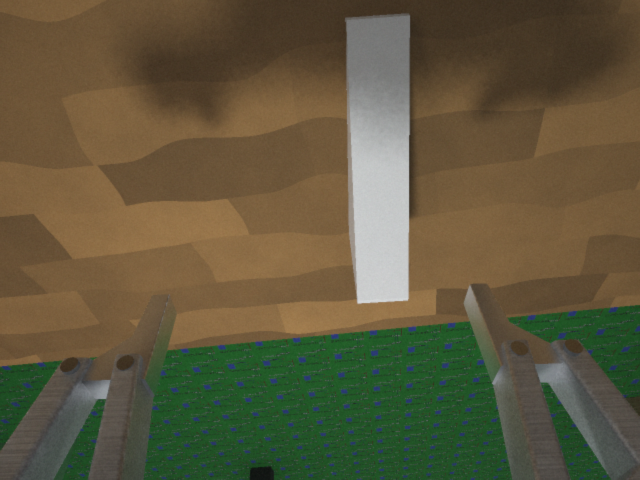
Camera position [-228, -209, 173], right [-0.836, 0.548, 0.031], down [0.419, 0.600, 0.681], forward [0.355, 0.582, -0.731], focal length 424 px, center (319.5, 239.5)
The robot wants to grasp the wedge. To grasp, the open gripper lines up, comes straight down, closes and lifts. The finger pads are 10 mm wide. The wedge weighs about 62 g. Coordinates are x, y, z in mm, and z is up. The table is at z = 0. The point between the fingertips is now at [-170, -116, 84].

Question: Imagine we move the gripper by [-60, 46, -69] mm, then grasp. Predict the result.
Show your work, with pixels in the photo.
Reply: Open fingertips: [374, 190] and [583, 183]
Their height above the table: 16 mm
Way in: a finger hits the wedge at [377, 226].
Answer: A finger hits the wedge on the way in.
